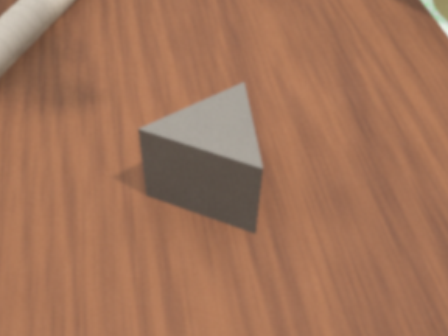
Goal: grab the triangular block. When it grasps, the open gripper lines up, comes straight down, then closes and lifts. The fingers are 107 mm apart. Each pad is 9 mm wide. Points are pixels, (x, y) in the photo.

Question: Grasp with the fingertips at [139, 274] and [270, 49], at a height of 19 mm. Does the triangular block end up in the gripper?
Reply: Yes.
